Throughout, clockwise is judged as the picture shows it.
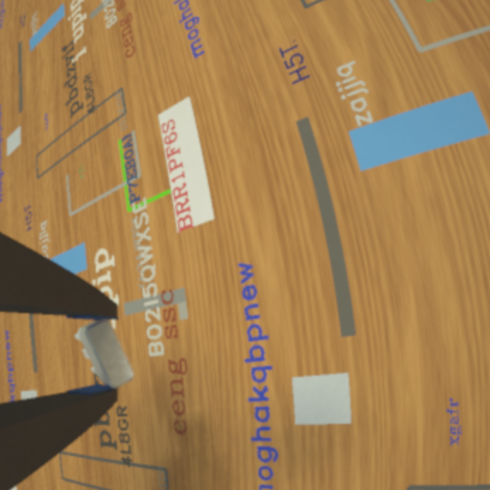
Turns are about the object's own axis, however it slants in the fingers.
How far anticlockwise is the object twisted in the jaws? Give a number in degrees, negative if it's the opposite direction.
+26
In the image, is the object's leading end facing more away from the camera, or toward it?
away
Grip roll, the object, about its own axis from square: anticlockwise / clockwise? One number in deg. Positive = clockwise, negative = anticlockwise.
-26
